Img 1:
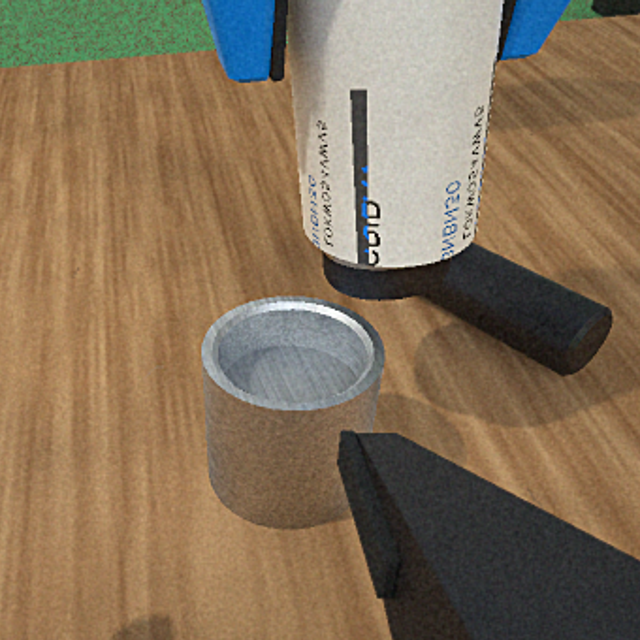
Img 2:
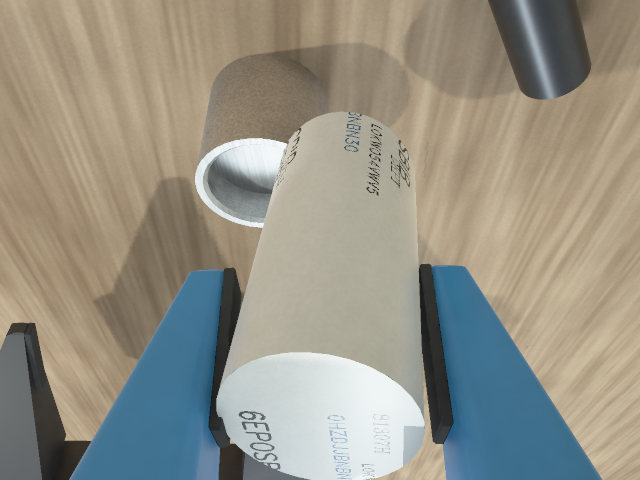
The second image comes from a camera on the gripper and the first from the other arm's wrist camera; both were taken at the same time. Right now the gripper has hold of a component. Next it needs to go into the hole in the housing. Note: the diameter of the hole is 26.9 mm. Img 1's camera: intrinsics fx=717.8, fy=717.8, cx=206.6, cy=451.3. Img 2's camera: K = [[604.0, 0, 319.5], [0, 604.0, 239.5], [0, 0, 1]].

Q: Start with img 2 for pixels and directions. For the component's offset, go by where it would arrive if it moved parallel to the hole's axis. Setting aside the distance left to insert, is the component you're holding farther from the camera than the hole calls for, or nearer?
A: Nearer

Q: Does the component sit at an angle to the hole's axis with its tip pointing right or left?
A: right

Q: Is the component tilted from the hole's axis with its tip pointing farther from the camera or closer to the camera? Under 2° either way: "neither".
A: farther

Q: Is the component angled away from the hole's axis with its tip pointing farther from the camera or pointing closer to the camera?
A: farther
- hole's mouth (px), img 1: (292, 348)
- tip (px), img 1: (385, 271)
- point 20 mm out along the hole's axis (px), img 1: (297, 248)
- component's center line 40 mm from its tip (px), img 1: (388, 36)
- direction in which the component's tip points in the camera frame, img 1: [0.15, 0.75, 0.64]
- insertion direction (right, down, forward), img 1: [0.04, 0.69, 0.72]
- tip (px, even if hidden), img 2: (349, 156)
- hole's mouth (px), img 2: (261, 186)
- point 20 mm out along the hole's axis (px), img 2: (255, 251)
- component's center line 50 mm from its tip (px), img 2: (329, 338)
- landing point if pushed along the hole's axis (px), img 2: (349, 144)
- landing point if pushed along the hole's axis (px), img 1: (383, 288)
